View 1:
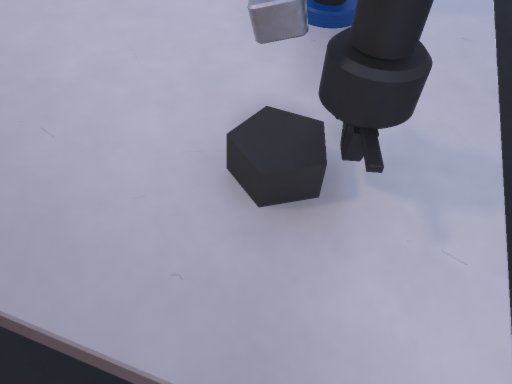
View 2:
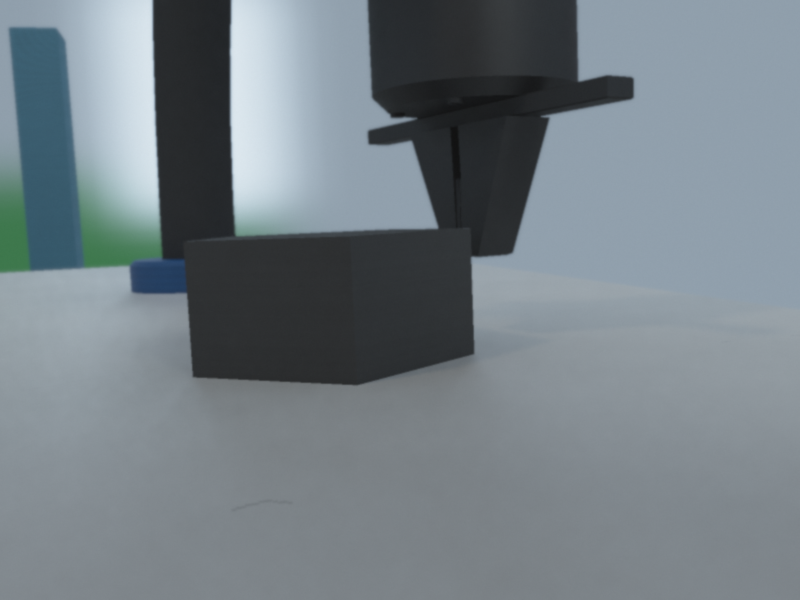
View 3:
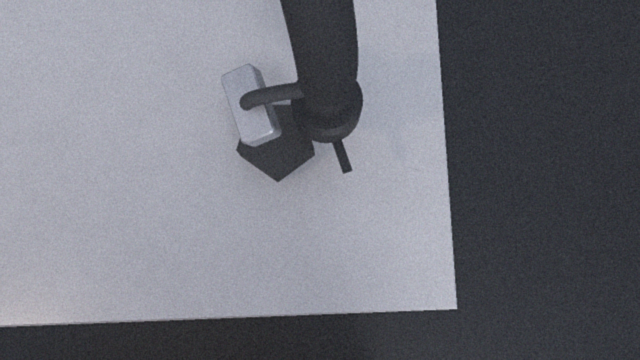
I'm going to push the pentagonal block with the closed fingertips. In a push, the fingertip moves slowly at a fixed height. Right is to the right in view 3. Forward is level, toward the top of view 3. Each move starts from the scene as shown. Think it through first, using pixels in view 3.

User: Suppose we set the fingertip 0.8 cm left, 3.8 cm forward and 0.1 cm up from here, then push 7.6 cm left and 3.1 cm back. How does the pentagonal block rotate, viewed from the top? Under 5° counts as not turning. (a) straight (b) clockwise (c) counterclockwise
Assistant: Center of mass: (276, 140)
Path: (318, 87) to (247, 115)
Looking along the push, its line passes 3.5 cm right of the center of mass.
Pushing on the right turns it counterclockwise.
Answer: c

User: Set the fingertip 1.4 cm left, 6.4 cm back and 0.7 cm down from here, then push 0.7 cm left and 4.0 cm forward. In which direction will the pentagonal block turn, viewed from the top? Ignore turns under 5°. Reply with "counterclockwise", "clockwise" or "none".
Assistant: Center of mass: (276, 140)
Path: (313, 182) to (306, 146)
Looking along the push, its line passes 3.1 cm right of the center of mass.
Pushing on the right turns it counterclockwise.
Answer: counterclockwise

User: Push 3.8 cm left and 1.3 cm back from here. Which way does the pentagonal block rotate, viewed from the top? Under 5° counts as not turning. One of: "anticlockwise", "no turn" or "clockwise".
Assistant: Center of mass: (276, 140)
Path: (326, 122) to (290, 134)
Looking along the push, its line passes 0.1 cm left of the center of mass.
That leaves almost no lever to turn it.
Answer: no turn

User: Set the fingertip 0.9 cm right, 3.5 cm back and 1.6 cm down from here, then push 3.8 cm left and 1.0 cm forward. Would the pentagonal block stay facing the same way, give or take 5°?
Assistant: Center of mass: (276, 140)
Path: (334, 157) to (299, 148)
The line of the push goes through the center of mass.
That leaves almost no lever to turn it.
Answer: Yes.
